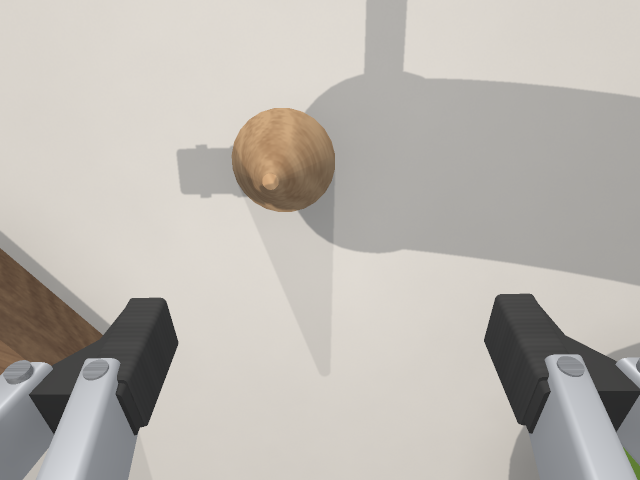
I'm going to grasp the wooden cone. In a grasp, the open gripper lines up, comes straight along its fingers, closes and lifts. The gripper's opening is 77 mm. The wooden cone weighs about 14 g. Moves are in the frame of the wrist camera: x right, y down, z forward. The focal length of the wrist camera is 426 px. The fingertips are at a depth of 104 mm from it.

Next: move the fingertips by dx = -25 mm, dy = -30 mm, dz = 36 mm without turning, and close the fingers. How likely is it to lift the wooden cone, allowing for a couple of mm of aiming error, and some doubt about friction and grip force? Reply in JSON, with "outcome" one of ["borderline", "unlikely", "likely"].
{"outcome": "unlikely"}
